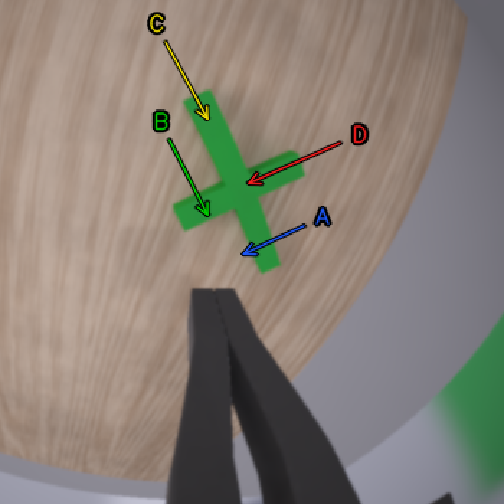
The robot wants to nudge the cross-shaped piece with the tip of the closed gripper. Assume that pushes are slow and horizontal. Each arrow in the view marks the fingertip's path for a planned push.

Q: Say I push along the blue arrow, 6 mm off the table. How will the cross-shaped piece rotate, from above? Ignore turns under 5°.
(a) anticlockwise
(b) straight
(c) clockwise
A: c

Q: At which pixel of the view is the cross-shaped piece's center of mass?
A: (239, 188)

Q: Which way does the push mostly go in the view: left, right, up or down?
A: left

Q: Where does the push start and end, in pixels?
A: From (304, 225) to (243, 253)
